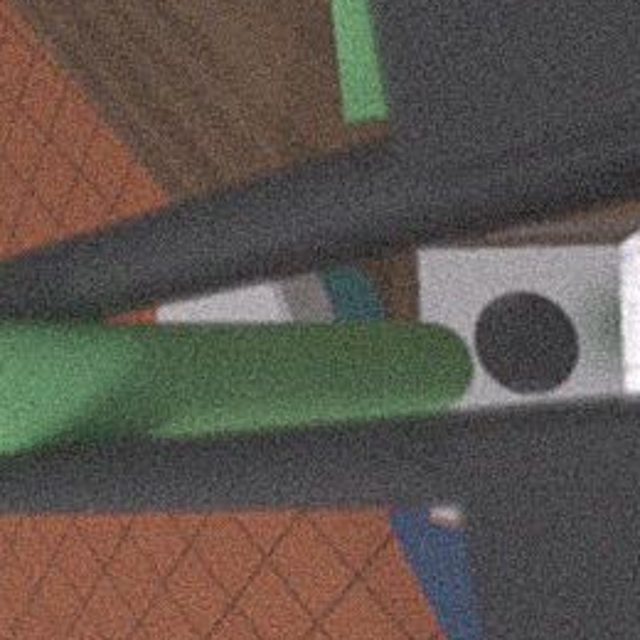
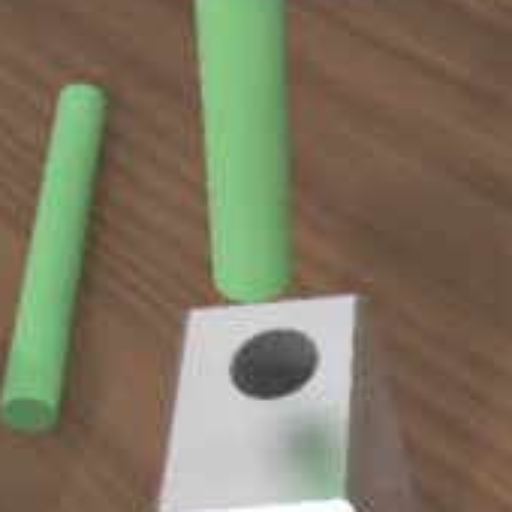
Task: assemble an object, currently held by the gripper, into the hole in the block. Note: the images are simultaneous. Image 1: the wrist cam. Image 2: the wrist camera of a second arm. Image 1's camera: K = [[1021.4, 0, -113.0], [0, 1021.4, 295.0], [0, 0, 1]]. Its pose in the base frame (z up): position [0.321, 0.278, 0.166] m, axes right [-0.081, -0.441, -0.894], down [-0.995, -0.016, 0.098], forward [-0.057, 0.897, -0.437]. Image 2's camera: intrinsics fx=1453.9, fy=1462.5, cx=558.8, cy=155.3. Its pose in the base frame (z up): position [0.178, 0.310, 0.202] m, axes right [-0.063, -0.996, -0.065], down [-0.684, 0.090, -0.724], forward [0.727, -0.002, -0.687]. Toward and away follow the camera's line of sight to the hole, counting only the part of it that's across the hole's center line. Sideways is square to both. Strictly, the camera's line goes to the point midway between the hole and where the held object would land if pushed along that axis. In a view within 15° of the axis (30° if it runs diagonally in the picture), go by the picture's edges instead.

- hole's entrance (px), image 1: [524, 343]
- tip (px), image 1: [428, 366]
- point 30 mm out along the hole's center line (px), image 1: [338, 378]
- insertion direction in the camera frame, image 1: [0.89, -0.10, 0.44]
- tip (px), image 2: [252, 277]
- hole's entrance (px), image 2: [274, 363]
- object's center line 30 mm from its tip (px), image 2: [243, 76]
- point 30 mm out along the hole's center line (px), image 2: [224, 205]
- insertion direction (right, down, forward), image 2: [0.06, 0.72, 0.69]
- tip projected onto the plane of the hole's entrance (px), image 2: [279, 364]
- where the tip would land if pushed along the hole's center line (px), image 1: [531, 346]

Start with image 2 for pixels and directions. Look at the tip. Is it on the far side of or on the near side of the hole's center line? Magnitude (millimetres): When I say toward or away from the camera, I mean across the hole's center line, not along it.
near side, 0.5 mm

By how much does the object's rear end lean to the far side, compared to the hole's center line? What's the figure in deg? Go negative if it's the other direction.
4

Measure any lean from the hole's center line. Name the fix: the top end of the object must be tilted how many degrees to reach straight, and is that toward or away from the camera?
4 degrees toward the camera

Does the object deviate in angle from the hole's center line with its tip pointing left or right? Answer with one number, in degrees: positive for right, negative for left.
-11

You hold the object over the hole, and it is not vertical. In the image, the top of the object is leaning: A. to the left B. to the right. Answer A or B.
B
